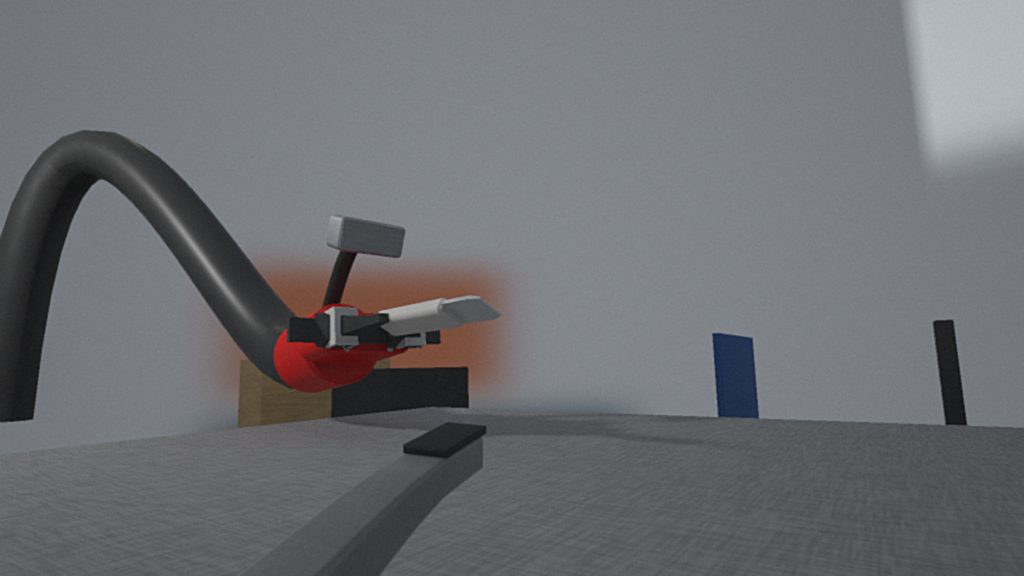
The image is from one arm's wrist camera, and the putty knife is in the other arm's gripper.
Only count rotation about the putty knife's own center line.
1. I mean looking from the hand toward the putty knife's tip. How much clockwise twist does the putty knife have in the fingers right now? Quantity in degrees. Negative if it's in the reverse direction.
-31
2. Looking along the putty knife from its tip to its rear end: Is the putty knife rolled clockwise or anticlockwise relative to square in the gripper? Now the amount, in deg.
Clockwise, 31°
